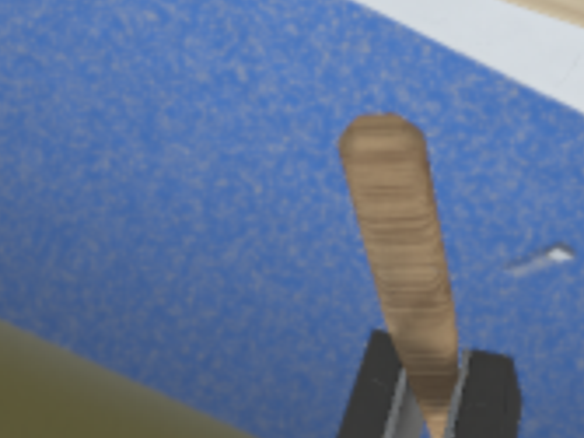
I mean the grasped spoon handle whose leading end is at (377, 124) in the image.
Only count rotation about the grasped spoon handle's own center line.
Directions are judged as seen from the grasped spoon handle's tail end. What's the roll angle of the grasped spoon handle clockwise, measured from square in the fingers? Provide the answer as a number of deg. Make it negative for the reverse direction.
14
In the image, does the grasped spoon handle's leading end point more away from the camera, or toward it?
Toward
